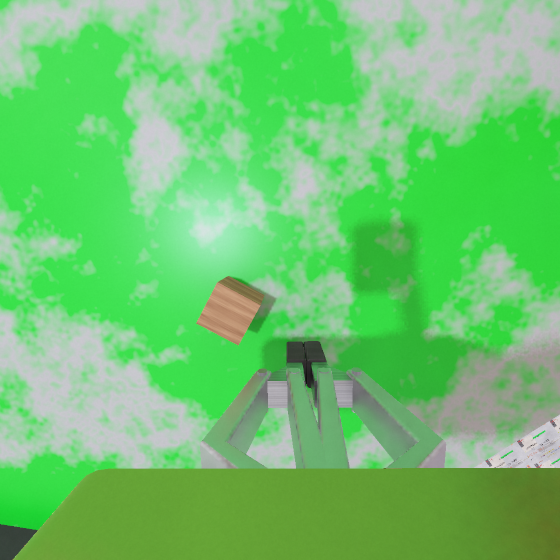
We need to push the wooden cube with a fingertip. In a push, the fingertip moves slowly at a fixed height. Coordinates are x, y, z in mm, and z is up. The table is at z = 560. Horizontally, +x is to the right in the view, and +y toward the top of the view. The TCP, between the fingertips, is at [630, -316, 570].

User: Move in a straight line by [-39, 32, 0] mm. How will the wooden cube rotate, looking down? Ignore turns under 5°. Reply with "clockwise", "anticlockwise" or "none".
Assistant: anticlockwise
